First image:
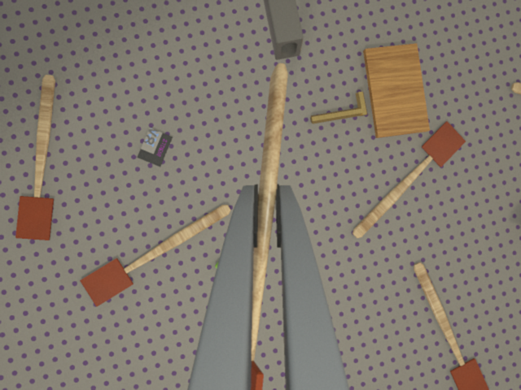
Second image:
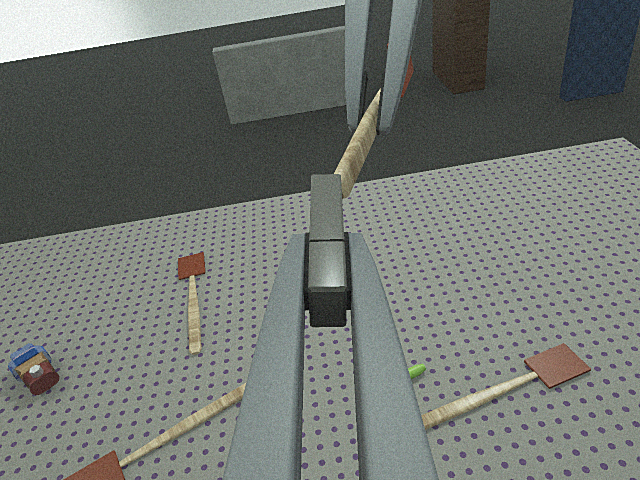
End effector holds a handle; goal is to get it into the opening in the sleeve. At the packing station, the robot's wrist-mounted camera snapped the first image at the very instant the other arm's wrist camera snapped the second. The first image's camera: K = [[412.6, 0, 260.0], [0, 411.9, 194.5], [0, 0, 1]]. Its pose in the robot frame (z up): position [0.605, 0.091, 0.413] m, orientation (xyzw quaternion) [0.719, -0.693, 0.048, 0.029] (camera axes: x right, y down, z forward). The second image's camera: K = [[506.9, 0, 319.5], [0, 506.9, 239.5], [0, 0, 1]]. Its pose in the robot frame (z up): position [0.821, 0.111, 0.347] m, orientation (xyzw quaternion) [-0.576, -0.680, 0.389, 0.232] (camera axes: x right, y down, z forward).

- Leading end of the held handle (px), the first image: (279, 66)
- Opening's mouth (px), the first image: (288, 49)
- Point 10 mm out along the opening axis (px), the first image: (293, 73)
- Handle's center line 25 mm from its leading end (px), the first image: (273, 126)
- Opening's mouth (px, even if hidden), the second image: (326, 193)
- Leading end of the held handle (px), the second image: (338, 191)
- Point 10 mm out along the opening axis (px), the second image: (326, 178)
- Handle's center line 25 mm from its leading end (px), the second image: (354, 158)
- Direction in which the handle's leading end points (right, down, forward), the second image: [-0.29, 0.63, -0.72]
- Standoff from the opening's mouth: 4.8 mm
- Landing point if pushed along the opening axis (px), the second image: (338, 199)
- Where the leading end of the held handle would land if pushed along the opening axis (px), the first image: (277, 54)

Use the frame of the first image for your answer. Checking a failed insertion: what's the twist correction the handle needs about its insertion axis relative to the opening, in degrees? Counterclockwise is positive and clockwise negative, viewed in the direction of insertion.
17°

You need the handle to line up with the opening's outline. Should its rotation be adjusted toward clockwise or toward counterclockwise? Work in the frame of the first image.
It should be adjusted toward counterclockwise.

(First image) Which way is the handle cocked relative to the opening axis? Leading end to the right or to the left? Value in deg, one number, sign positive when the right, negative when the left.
17

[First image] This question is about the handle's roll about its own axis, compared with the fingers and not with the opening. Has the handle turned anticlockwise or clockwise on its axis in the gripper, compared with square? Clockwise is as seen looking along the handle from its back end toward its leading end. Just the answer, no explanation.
Clockwise

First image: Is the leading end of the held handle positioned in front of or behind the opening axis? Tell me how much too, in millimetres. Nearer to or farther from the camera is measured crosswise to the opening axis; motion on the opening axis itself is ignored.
Behind, 2.4 mm

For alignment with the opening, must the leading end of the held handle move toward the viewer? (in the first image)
Yes
